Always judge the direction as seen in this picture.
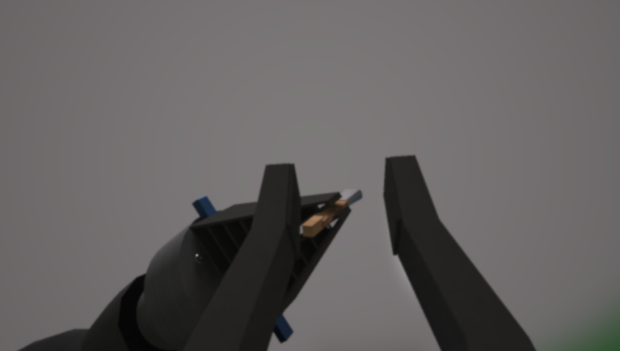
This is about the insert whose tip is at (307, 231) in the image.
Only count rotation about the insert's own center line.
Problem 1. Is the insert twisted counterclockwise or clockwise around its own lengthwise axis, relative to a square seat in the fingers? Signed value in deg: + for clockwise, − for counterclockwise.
32
